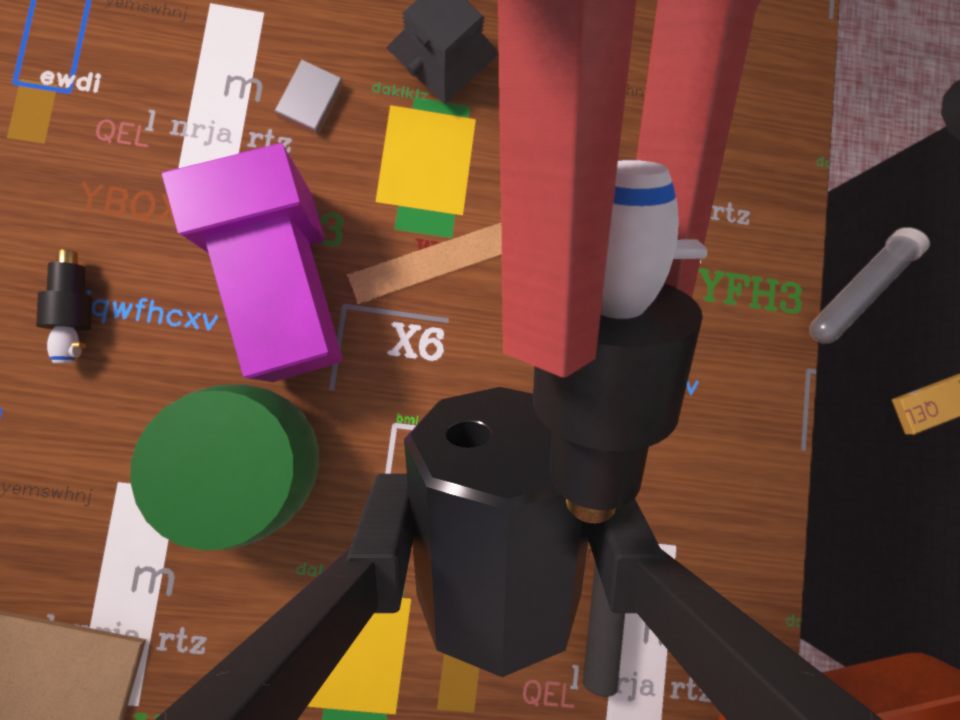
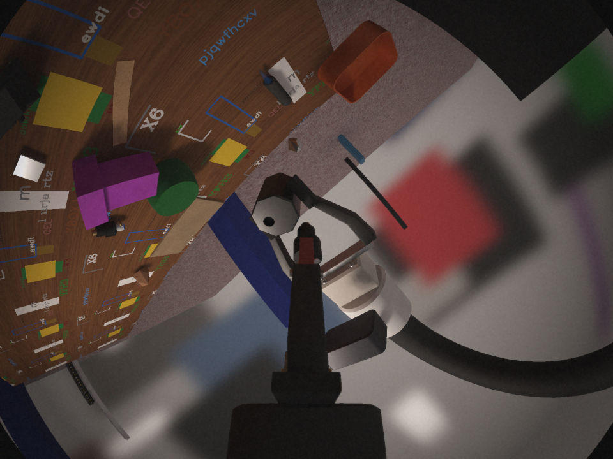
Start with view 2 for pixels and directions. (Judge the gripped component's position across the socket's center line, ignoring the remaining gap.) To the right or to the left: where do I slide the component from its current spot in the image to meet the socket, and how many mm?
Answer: To the left, 31.4 mm

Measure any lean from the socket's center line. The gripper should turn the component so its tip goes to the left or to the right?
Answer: So the tip goes to the right.

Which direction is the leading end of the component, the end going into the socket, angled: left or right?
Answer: left

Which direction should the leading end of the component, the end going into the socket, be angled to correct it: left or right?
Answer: right

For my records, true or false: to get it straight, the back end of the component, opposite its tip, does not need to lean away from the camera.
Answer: True

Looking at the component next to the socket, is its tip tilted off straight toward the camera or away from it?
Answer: Its tip is tilted off toward the camera.

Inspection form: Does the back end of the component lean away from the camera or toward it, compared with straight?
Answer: The back end leans 4.2° away from the camera.
